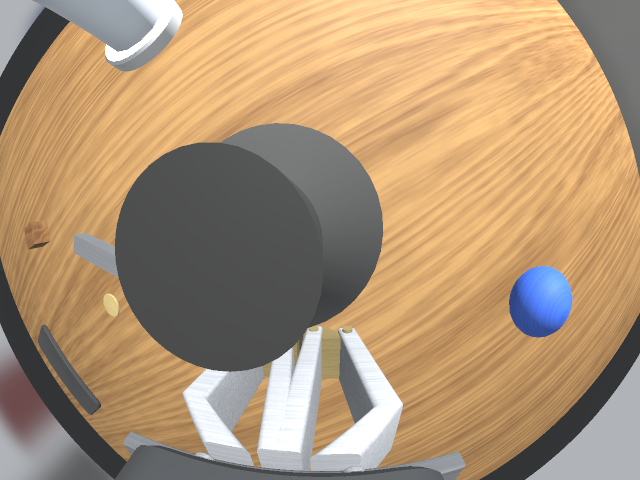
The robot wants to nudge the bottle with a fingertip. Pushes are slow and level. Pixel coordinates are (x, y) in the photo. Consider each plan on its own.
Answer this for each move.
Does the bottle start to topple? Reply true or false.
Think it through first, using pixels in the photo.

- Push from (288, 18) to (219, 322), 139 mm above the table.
Center of mass: (291, 222)
The push is 139 mm up, and the edge of the base is 31 mm past the center of mass.
Tipping takes table friction over about 0.2, and most tables have more.
Answer: true

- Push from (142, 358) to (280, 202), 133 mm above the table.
Center of mass: (291, 222)
The push is 133 mm up, and the edge of the base is 31 mm past the center of mass.
Tipping takes table friction over about 0.2, and most tables have more.
Answer: true
